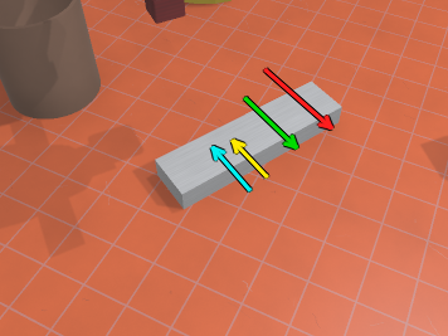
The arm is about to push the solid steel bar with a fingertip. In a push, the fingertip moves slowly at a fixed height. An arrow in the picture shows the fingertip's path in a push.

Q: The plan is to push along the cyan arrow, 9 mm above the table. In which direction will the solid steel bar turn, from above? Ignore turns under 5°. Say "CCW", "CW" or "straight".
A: CW
